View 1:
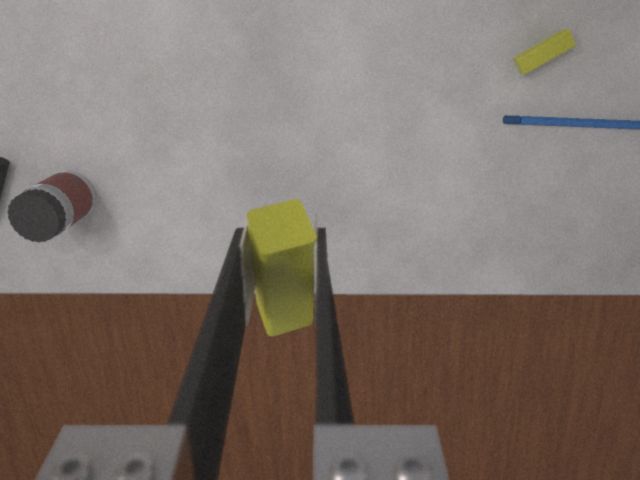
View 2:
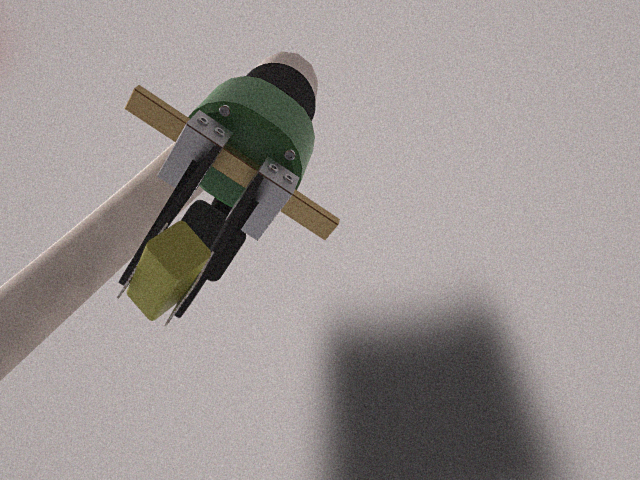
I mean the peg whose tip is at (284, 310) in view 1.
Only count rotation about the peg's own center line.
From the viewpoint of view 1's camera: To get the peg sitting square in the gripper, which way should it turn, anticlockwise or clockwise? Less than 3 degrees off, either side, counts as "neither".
Clockwise
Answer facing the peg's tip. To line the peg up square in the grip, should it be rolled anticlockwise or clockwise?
Anticlockwise
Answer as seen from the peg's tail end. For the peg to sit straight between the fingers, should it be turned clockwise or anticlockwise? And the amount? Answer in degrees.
20 degrees clockwise
